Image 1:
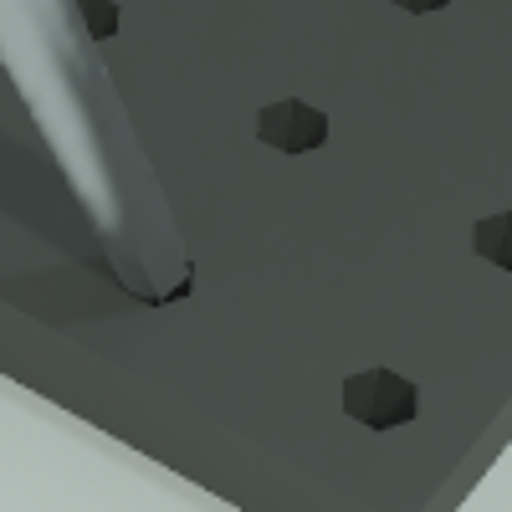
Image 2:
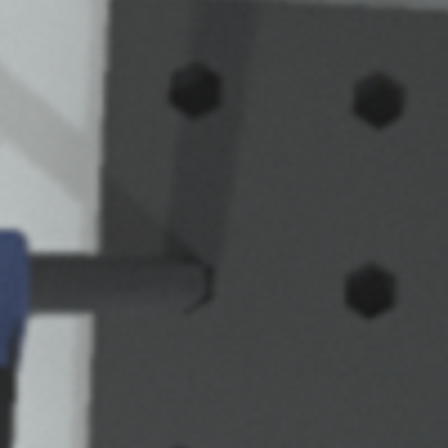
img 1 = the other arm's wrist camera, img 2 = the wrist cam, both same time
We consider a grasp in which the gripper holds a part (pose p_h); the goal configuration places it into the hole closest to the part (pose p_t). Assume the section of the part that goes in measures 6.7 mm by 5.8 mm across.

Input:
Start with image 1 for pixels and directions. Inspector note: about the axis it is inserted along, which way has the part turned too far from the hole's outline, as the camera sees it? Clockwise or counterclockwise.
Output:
counterclockwise
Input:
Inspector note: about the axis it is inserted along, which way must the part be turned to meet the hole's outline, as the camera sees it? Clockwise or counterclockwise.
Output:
clockwise
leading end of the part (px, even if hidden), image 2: (185, 283)
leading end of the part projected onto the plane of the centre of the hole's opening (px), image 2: (183, 282)
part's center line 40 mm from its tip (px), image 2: (64, 283)
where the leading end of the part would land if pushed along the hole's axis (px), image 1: (154, 278)
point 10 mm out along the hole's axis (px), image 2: (196, 286)
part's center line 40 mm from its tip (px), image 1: (49, 55)
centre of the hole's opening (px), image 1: (156, 276)
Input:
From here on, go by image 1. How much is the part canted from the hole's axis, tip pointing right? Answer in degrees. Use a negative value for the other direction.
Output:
+13
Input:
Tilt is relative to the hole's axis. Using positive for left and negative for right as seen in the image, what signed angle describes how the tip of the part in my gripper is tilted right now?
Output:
-13°
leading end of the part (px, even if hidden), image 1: (155, 267)
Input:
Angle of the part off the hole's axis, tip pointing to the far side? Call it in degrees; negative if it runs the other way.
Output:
+22
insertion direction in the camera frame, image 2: [-0.08, 0.03, 1.00]
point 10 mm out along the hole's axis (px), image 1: (163, 194)
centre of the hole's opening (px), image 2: (186, 282)
